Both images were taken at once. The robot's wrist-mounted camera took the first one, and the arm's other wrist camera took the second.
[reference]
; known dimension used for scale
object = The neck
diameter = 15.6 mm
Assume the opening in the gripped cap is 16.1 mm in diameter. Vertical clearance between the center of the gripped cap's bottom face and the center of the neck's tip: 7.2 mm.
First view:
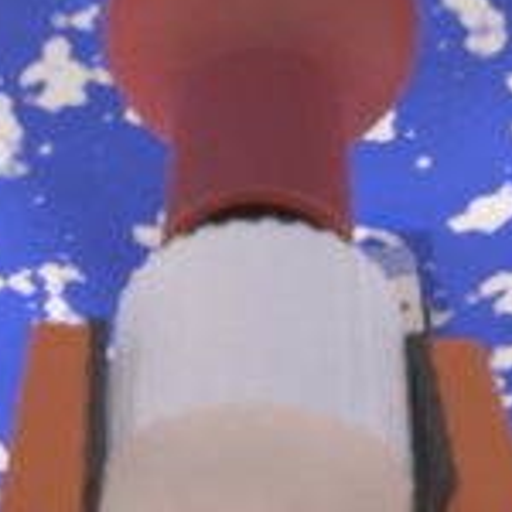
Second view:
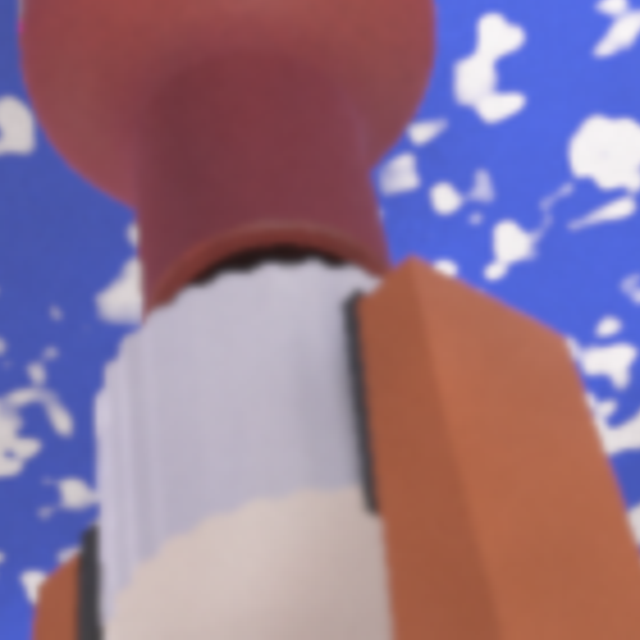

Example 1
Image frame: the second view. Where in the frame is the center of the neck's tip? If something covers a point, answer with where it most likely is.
[273, 325]
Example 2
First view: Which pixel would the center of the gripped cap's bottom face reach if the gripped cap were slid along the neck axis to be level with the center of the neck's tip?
[260, 260]
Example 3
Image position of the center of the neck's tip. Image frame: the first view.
[257, 261]
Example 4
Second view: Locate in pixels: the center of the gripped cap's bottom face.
[283, 406]
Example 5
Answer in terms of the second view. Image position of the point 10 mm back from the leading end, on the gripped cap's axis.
[302, 528]
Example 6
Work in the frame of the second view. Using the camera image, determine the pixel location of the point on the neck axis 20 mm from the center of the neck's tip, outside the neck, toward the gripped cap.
[309, 563]
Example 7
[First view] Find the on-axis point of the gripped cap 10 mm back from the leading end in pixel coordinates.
[255, 420]
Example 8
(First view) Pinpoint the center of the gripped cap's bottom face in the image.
[258, 323]
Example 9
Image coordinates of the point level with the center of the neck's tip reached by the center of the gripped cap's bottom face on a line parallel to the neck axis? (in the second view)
[272, 328]
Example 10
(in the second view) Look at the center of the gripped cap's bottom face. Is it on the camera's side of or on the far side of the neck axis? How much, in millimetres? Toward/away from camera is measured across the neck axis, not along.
0.2 mm to the far side
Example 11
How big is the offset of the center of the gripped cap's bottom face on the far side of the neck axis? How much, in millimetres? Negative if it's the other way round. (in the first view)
-0.1
